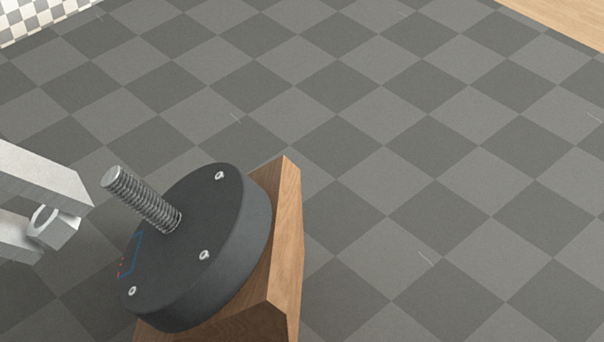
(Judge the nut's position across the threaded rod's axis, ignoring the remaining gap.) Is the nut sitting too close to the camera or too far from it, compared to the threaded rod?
Too close
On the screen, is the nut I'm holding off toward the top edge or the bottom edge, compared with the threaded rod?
bottom
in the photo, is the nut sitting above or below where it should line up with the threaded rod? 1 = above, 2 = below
2
